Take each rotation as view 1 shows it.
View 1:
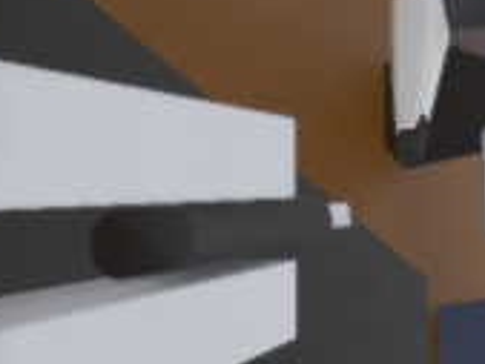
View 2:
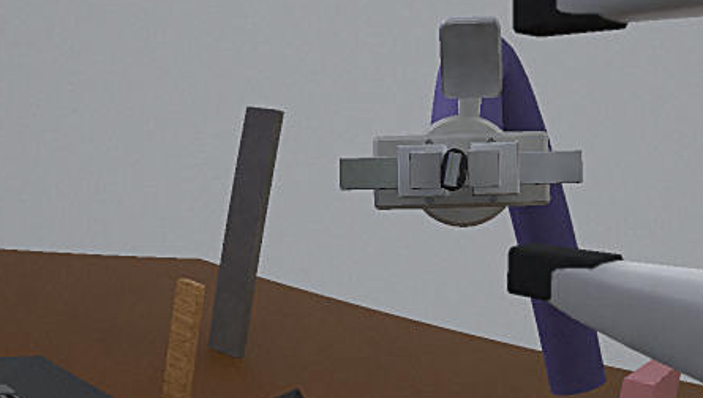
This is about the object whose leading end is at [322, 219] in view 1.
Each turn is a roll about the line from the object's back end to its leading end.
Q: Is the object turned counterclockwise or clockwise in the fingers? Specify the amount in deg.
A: counterclockwise, 11 degrees
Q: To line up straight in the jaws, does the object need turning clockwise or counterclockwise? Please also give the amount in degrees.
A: clockwise, 11 degrees
